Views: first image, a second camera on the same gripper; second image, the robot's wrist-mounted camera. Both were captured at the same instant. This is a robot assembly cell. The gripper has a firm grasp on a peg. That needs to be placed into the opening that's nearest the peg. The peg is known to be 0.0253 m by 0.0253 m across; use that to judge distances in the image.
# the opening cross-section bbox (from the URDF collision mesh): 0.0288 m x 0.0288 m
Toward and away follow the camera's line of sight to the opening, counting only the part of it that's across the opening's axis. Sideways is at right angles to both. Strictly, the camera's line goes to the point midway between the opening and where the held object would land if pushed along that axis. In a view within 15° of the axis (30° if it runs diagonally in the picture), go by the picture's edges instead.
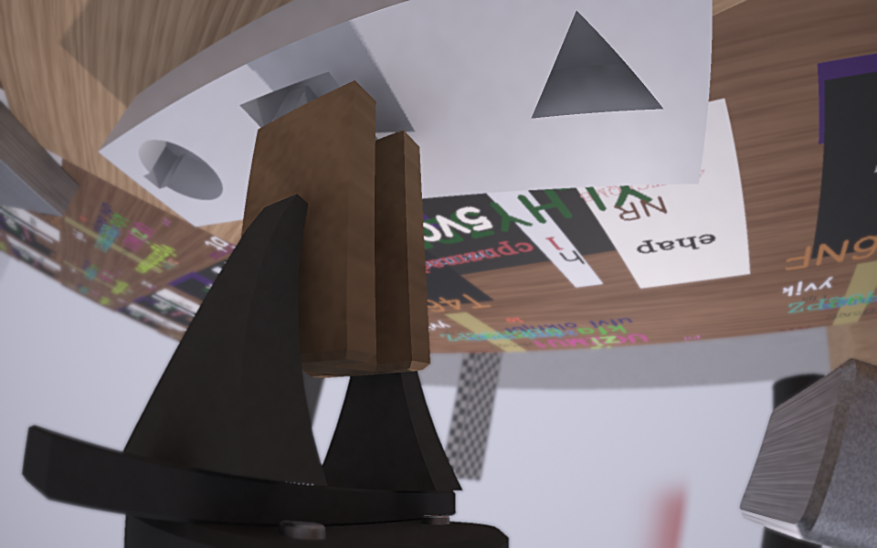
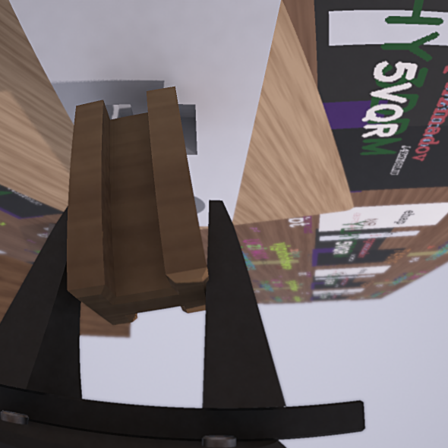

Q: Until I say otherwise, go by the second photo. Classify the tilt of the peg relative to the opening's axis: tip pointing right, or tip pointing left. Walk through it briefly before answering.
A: Tip at [134, 126]
30 mm back along its center line: [140, 221]
If it were straight, that would be at [120, 232]
The difference has a component of 19.0 px right
At about 4.23 px/mm, that's 19.0 / 4.23 = 4.5 mm
Its rear end leans asin(4.5 / 30) = 9° that way, so its tip points left
So: left

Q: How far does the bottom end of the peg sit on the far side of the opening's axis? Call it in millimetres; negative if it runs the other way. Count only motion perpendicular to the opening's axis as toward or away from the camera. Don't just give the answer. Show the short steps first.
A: The second photo: tip at [134, 126], opening at [150, 131]
The first photo: tip at [340, 132], opening at [314, 130]
Let g be the gap along the axis, d the offset away from the second photo's camera, and s the offset to the right in the second photo
s ≈ -4.8 mm
In the second photo it looks -1.0 mm out along the axis: 0.85 g + 0.53 d + 0.01 s = -1.0
In the first photo it looks 5.3 mm across the axis (right is positive): -0.76 d + 0.65 s = 5.3
Solving: g = 5.8 mm, d = -11.1 mm
So: -11.1

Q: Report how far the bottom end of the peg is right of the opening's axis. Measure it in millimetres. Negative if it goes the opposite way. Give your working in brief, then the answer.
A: Tip at [134, 126], opening at [150, 131]
Gap along the axis ≈ 5.8 mm
Pushed straight in, it lands at [137, 109]
Its miss has a component of 16.2 px left
Scale that way ≈ 3.35 px/mm
Offset = 16.2 / 3.35 = 4.8 mm
So: -4.8

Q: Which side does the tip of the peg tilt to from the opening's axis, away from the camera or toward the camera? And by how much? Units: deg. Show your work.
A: If it were straight, the peg would be seen about 58° from end-on
It's seen about 45° from end-on
Its rear end leans 58 - 45 = 13° toward the camera, so its tip points away from the camera
So: away, 13°
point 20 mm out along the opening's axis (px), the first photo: [284, 197]
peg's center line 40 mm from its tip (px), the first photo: [333, 315]
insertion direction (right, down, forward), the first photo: [0.19, -0.89, 0.41]
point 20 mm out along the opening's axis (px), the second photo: [143, 191]
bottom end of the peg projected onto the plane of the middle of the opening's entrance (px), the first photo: [348, 114]
